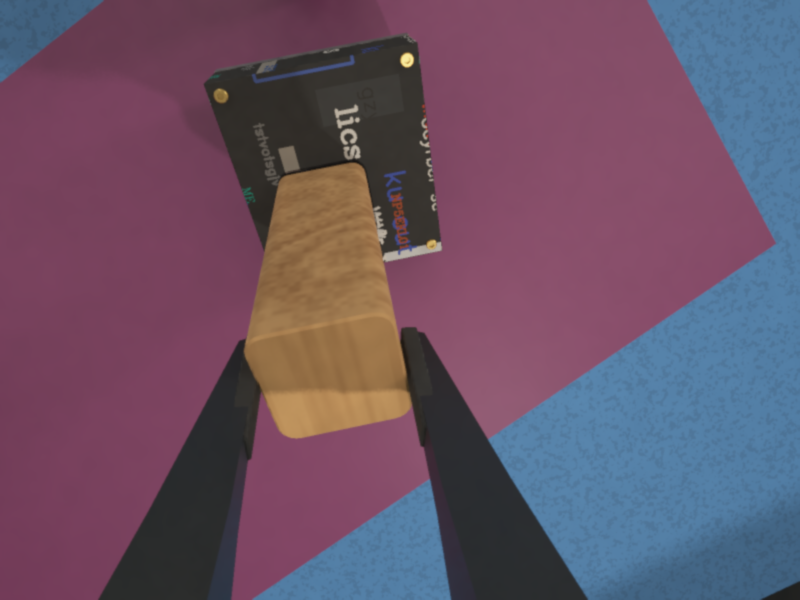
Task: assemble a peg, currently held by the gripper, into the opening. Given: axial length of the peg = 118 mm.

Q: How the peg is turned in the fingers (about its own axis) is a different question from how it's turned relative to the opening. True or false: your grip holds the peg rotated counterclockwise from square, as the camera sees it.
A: True

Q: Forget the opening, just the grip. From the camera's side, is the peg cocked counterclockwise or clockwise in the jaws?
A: counterclockwise

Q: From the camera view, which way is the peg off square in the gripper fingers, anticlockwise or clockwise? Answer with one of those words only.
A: anticlockwise

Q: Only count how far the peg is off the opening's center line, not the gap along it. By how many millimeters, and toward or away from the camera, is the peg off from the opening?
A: 1.5 mm toward the camera.
